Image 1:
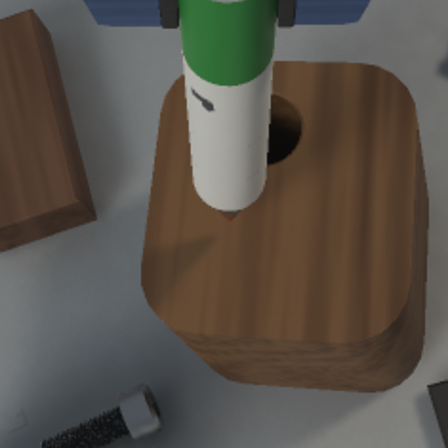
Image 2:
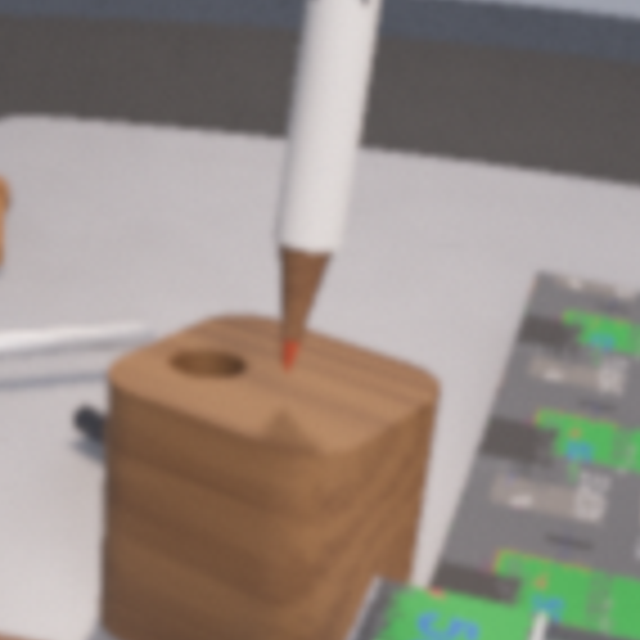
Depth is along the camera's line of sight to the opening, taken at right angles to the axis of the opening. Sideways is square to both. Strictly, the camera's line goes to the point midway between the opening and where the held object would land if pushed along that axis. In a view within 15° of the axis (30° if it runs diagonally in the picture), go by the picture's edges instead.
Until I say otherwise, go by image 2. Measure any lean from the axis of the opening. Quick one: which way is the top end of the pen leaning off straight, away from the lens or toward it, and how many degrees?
Away from the lens, 9°
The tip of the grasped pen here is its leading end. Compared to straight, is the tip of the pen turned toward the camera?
Yes
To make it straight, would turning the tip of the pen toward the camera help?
No
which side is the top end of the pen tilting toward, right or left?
right
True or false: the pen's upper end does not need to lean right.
true
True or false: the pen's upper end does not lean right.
false
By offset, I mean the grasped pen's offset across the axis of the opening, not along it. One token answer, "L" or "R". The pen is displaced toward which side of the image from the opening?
R
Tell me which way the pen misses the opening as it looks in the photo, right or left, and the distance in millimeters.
Right, 12.9 millimeters
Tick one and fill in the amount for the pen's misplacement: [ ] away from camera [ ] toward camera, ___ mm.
Toward camera, 12.2 mm
